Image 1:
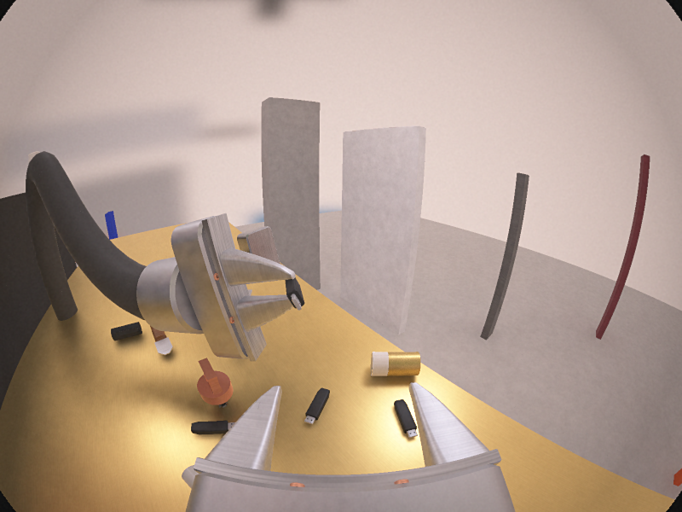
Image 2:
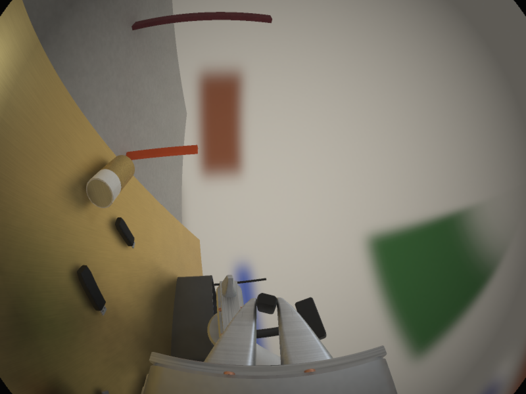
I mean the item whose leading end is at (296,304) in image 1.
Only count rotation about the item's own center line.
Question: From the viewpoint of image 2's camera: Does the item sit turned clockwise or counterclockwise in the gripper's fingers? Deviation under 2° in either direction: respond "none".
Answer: clockwise
